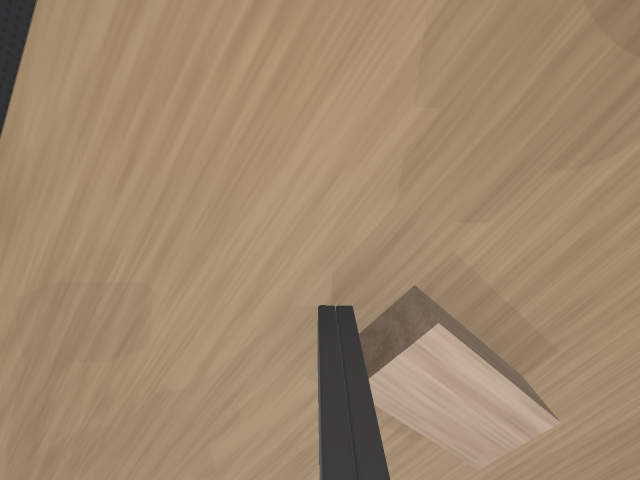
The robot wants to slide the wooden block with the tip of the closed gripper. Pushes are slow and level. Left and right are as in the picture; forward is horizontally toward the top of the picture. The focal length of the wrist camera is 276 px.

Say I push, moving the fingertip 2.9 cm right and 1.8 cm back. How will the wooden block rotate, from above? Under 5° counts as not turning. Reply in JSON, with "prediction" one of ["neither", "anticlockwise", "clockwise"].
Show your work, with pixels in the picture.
The push goes from (334, 321) to (396, 352).
In the picture, it goes mostly right.
The center of mass is at (448, 381). Projected to the push's height, it's at (446, 377).
The push's line passes through the center of mass.
Pushing right, through the center of mass, slides it with almost no turn.
Answer: {"prediction": "neither"}
